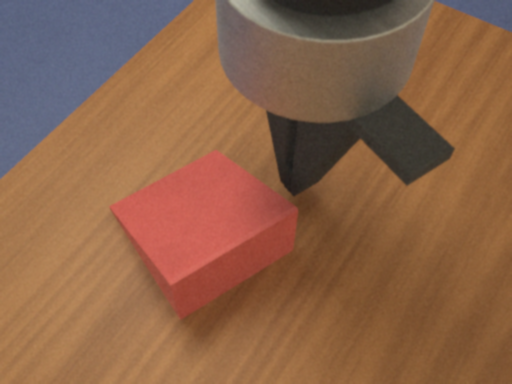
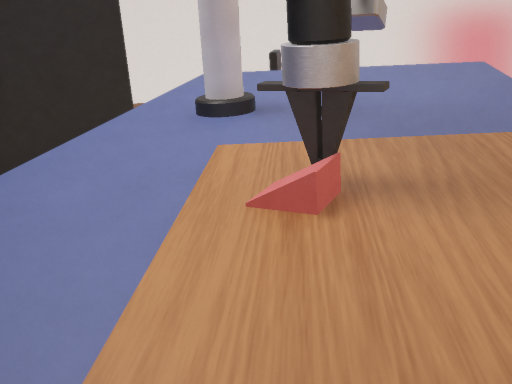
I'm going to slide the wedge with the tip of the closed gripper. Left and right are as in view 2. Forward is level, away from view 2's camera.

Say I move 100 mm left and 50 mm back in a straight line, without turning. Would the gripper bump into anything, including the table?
Yes.
